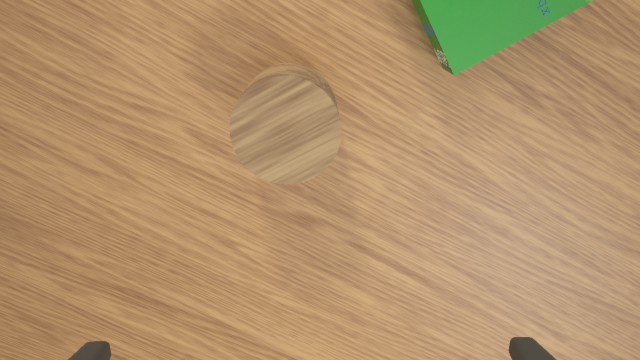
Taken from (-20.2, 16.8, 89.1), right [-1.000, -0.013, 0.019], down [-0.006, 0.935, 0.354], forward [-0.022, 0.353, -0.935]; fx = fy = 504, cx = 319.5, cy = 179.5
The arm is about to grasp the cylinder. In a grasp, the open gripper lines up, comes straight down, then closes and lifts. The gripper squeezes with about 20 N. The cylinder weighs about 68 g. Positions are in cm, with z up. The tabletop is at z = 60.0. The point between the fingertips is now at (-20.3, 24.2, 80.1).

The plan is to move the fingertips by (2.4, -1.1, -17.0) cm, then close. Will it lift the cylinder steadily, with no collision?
Yes.

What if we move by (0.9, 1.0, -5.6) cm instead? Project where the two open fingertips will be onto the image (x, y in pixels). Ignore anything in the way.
(150, 261) and (415, 259)

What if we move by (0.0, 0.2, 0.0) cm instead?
(111, 356) and (508, 352)

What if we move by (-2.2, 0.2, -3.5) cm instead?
(234, 271) and (538, 269)

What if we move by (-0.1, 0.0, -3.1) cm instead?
(154, 274) and (471, 272)
